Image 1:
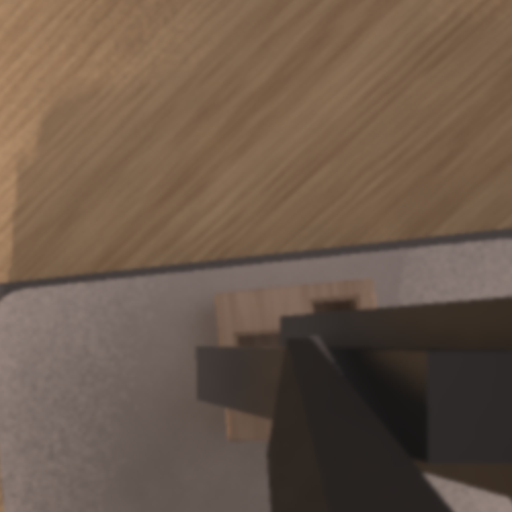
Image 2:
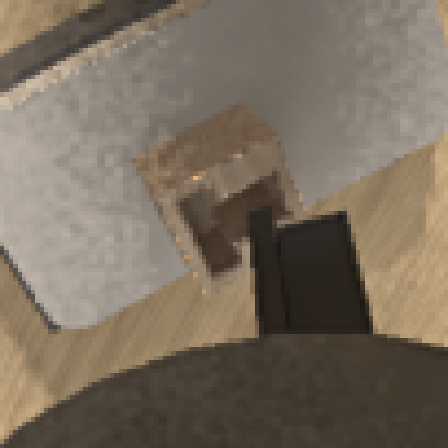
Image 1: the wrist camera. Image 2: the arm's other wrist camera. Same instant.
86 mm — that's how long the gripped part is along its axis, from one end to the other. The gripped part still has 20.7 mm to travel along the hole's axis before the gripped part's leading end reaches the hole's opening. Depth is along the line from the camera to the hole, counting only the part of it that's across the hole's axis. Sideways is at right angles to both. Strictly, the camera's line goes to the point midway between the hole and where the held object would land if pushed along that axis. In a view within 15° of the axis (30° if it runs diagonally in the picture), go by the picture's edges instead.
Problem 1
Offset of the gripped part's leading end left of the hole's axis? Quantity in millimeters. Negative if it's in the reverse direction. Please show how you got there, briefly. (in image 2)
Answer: Leading end at (305, 239), hole at (240, 218)
Gap along the axis ≈ 20.7 mm
Pushed straight in, it lands at (270, 199)
Its miss has a component of 35.0 px right
Scale that way ≈ 4.39 px/mm
Offset = 35.0 / 4.39 = 8.0 mm
Answer: -8.0
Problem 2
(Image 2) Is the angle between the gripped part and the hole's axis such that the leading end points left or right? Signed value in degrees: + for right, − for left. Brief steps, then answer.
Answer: Leading end at (305, 239)
20 mm back along its center line: (314, 295)
If it were straight, that would be at (344, 283)
The difference has a component of 30.7 px left
At about 5.1 px/mm, that's 30.7 / 5.1 = 6.0 mm
Its rear end leans asin(6.0 / 20) = 17° that way, so its leading end points right
Answer: 17
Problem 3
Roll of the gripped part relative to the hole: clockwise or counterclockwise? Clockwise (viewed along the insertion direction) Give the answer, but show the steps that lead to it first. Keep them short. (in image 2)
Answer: Across its leading end, its midline runs from (259, 250) to (351, 227)
Matched to the hole, that would run from (260, 253) to (350, 224)
So it's rolled about 5° clockwise
Answer: Clockwise
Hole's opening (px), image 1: (299, 361)
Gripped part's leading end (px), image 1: (253, 372)
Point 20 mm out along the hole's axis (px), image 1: (300, 365)
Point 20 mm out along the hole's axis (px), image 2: (271, 257)
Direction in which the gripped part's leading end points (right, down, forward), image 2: [-0.12, -0.65, 0.75]
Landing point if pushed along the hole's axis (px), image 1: (256, 367)
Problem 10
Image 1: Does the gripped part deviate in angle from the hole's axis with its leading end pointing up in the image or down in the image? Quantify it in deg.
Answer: Down, 1°
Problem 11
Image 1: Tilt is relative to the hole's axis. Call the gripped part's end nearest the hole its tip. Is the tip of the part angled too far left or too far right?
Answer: Too far left
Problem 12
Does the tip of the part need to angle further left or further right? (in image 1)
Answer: Further right
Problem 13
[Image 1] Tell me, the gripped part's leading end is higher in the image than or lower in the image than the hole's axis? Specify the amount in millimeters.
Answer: Lower, 1.3 mm
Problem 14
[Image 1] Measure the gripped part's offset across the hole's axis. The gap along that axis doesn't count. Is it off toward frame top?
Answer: No
